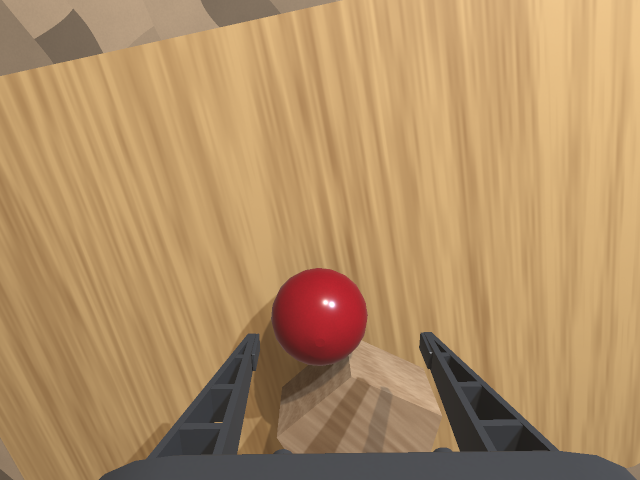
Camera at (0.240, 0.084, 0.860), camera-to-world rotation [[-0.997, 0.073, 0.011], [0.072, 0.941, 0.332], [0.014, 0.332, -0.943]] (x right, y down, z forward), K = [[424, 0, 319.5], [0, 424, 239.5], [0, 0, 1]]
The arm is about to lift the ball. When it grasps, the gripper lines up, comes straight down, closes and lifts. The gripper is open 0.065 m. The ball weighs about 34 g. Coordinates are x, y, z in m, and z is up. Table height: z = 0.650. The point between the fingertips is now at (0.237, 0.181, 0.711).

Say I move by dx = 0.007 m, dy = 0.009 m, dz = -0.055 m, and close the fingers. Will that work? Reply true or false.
true

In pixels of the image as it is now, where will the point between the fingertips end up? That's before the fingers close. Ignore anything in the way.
(322, 298)

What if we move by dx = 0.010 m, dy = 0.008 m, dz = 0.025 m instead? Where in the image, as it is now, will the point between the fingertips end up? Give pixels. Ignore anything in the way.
(317, 400)

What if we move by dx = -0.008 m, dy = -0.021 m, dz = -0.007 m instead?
(356, 286)

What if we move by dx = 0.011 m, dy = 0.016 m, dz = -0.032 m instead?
(315, 333)

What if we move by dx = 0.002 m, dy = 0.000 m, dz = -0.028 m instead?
(331, 307)

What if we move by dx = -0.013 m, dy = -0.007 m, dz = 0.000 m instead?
(370, 324)

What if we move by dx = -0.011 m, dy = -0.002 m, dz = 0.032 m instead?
(379, 386)

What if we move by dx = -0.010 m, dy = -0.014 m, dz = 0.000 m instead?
(364, 308)

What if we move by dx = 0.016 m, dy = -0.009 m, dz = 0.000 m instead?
(298, 323)
